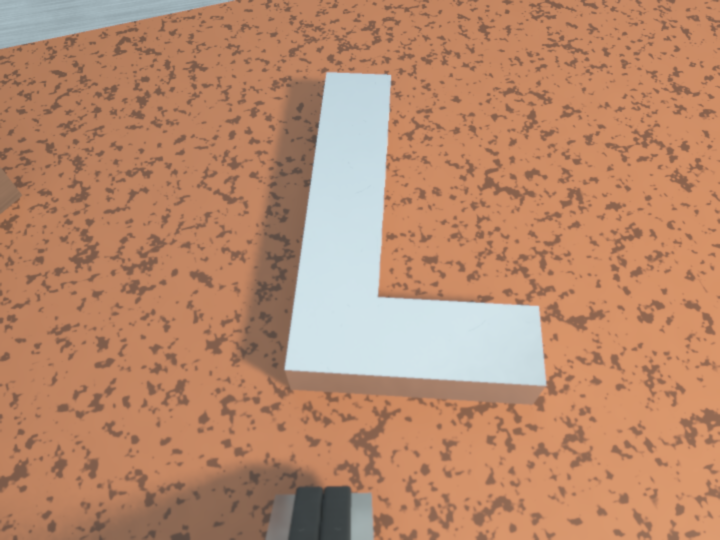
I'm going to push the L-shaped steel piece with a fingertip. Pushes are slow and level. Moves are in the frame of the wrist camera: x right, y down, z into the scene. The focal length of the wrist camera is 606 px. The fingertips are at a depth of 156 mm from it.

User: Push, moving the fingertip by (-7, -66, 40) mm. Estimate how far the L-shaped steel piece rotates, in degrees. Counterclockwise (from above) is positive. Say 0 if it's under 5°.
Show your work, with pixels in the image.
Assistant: The push goes from (324, 520) to (309, 266).
In the image, it goes mostly up.
The center of mass is at (374, 249).
The push's line passes left of the center of mass.
Pushing up, left of the center of mass, turns it clockwise.
Answer: -14

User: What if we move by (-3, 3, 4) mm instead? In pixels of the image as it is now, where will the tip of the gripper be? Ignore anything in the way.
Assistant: (316, 524)

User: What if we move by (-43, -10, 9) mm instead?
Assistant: (168, 470)
